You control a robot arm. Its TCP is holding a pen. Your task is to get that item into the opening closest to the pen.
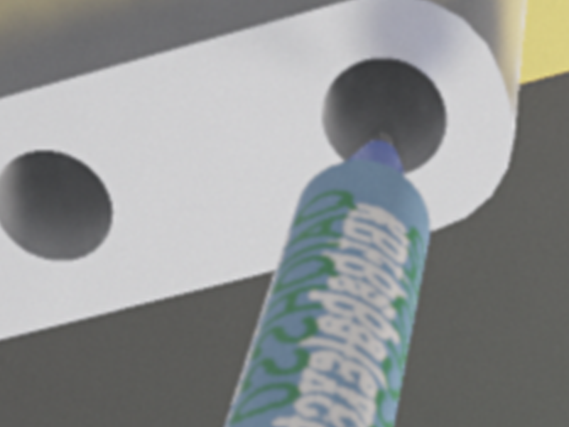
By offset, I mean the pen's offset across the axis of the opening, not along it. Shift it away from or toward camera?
Away

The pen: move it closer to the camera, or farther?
Farther

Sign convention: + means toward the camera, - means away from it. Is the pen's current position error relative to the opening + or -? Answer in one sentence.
The error is +.
